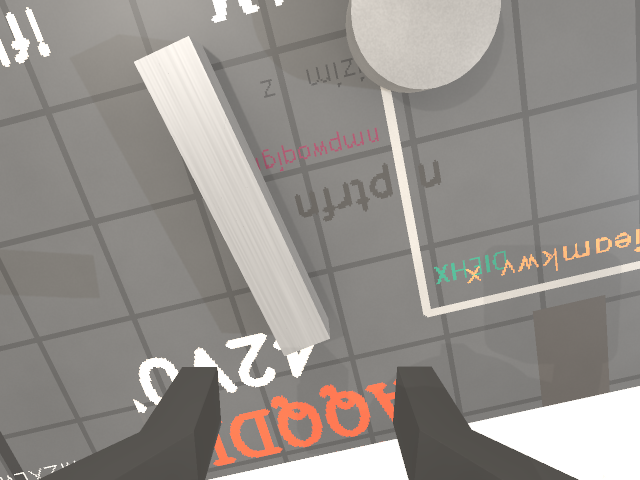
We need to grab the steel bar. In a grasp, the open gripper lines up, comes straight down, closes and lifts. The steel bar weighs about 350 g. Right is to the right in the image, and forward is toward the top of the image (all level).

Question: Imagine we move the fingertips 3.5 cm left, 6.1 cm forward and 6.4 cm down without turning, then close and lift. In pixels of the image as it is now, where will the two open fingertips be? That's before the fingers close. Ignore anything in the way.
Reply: [151, 155] and [279, 156]

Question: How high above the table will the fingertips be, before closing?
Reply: 0.8 cm

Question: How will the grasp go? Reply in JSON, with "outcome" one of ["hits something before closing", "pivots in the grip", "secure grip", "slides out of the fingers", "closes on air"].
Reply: {"outcome": "secure grip"}
